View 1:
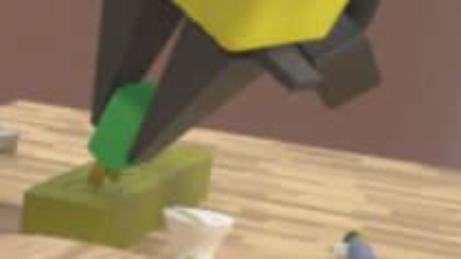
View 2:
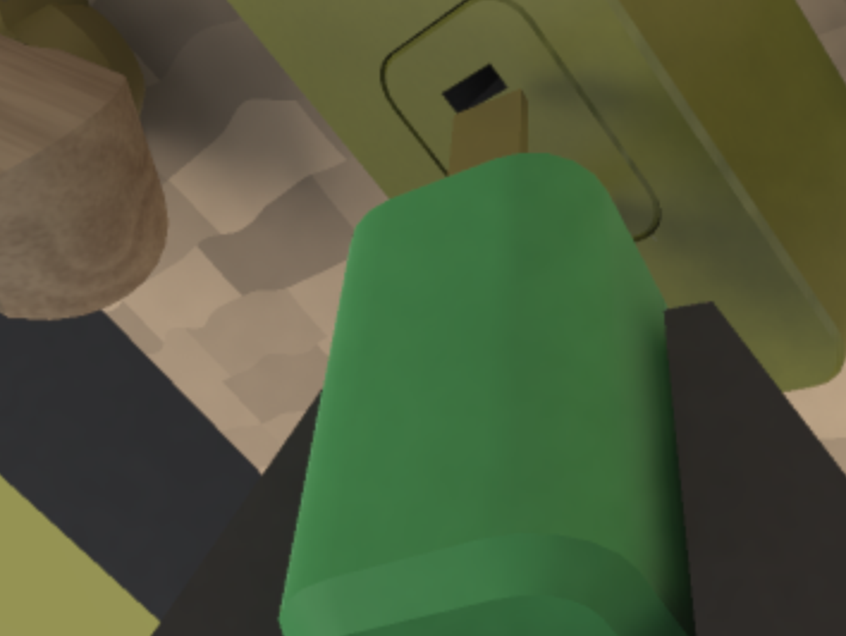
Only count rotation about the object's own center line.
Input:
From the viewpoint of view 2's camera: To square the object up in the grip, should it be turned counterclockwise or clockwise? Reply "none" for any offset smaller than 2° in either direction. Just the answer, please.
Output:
clockwise
